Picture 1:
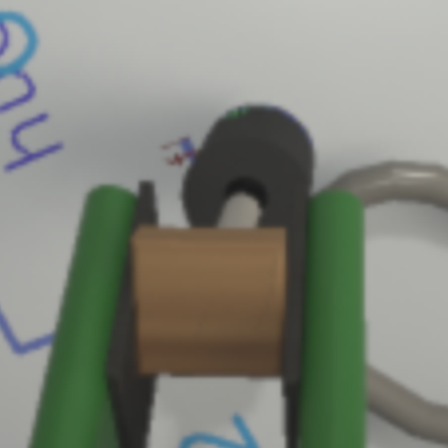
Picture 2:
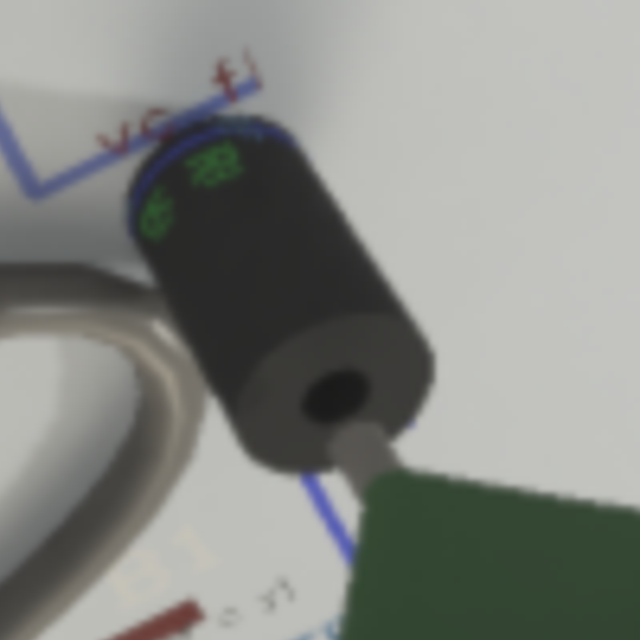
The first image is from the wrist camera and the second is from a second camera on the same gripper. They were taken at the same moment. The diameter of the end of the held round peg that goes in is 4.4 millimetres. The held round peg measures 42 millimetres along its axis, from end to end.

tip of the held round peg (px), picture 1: (241, 211)
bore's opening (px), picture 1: (245, 197)
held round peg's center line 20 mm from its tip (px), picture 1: (227, 253)
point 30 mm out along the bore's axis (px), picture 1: (224, 259)
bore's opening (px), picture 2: (336, 397)
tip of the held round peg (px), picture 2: (356, 442)
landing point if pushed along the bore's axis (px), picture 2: (329, 397)
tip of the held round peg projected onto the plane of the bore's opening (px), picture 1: (244, 201)
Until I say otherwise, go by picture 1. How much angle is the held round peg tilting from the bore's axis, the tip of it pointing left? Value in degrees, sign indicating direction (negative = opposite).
0
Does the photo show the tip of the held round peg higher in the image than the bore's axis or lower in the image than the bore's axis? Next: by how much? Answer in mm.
0.6 mm lower
